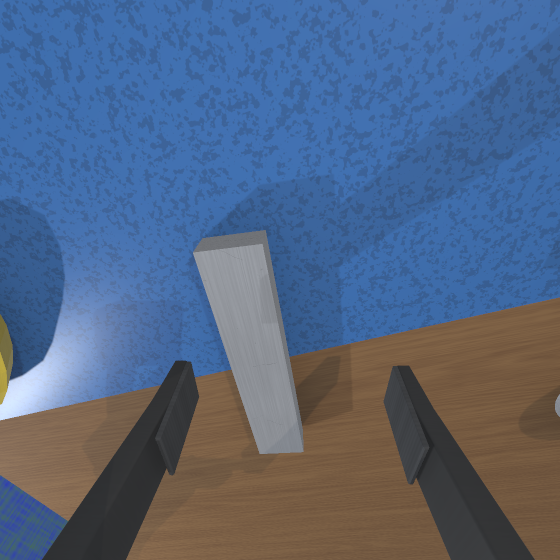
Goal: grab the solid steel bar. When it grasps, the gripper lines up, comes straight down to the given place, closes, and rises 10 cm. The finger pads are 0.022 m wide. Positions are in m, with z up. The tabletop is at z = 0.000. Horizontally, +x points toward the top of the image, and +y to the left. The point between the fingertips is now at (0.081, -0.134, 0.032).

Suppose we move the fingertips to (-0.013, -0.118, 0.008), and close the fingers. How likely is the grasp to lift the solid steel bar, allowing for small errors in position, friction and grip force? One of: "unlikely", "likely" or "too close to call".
too close to call

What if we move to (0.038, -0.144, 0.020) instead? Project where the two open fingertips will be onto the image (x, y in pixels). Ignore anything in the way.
(232, 416) and (385, 421)

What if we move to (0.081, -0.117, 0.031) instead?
(155, 375) and (343, 380)

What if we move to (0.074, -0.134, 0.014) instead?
(208, 359) and (374, 362)

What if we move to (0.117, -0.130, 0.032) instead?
(168, 308) and (394, 312)
